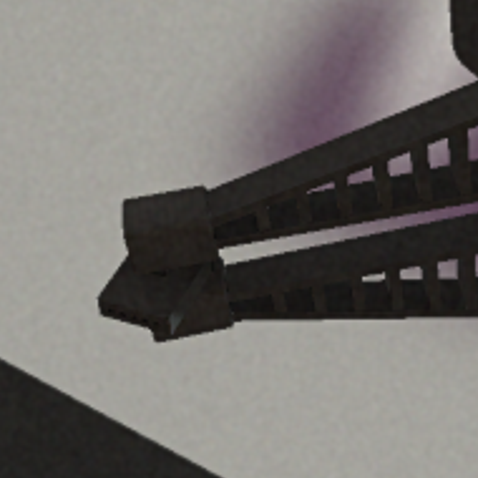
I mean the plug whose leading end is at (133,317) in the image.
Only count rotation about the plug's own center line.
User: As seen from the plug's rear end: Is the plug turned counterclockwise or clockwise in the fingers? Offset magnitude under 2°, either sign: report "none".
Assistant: counterclockwise

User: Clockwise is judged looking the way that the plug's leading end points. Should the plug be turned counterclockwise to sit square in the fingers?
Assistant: no
